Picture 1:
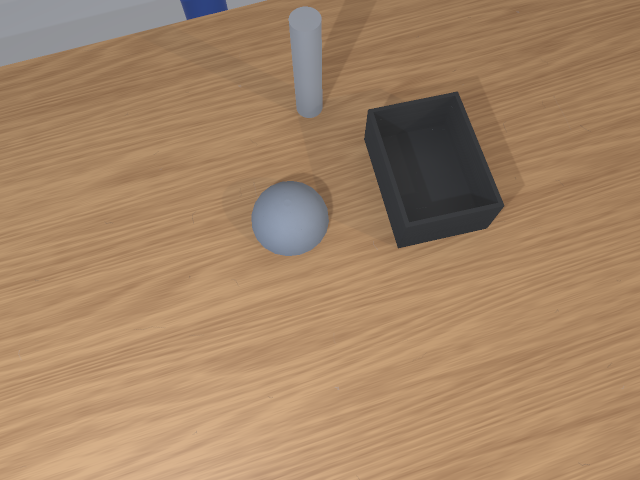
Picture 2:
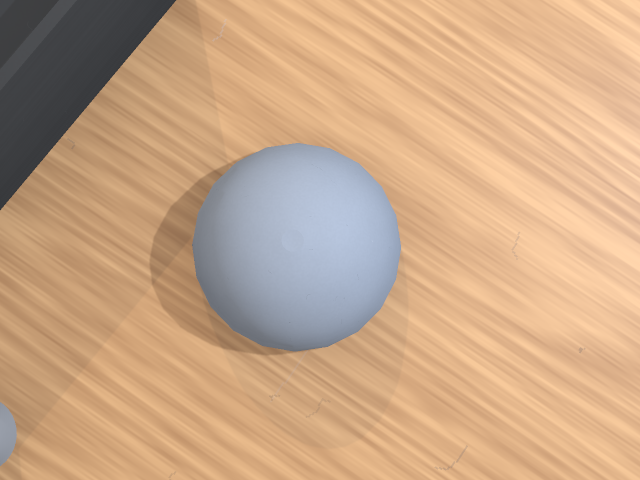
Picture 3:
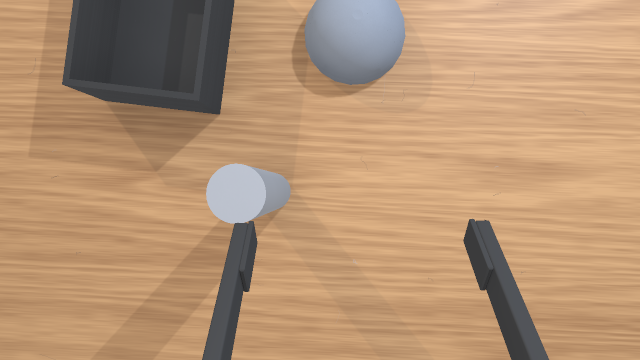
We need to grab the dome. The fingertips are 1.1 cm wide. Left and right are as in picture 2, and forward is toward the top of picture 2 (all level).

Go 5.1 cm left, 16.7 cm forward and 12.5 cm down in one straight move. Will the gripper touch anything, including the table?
Yes.
